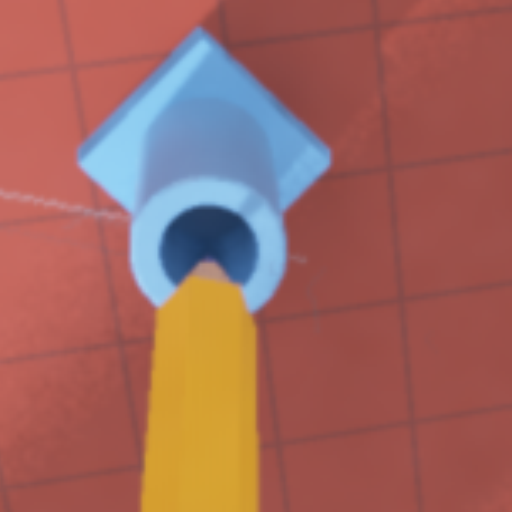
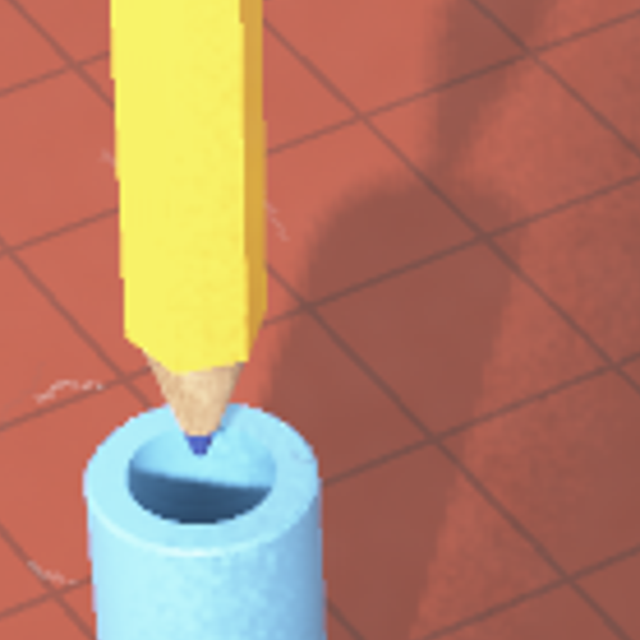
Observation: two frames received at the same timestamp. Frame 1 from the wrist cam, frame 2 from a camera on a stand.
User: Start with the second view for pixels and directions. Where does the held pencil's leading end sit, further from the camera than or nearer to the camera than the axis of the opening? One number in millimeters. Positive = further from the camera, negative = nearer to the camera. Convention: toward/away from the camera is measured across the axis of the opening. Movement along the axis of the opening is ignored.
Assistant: -0.2

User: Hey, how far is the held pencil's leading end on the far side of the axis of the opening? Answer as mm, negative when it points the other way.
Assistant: -0.2

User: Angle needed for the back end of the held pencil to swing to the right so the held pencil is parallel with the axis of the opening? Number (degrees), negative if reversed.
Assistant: -1

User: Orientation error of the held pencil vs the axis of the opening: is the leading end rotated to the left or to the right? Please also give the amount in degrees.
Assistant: 1 degree left

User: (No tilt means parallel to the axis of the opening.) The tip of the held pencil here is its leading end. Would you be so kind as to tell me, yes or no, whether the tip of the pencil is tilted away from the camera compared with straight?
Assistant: Yes

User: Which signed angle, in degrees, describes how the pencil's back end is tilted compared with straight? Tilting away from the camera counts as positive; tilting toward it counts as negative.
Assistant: -7°

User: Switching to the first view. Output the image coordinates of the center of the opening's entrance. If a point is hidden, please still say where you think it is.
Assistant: (209, 252)

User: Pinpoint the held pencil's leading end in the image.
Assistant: (208, 261)

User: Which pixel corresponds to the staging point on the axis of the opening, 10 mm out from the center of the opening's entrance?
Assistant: (210, 284)

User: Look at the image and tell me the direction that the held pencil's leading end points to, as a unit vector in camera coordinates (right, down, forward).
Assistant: [-0.08, -0.53, 0.84]

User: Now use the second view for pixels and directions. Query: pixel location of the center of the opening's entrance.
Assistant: (200, 474)

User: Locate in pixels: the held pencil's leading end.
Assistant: (200, 452)

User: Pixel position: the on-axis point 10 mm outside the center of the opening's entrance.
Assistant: (193, 361)

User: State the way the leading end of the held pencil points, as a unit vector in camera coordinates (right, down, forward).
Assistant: [0.11, 0.69, 0.72]

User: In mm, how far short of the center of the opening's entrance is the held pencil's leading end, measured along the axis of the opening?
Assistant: 2.2 mm

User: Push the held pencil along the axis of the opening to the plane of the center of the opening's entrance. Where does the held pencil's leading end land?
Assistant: (201, 476)

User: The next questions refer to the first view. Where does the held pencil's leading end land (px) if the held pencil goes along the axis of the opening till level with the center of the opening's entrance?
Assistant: (208, 254)
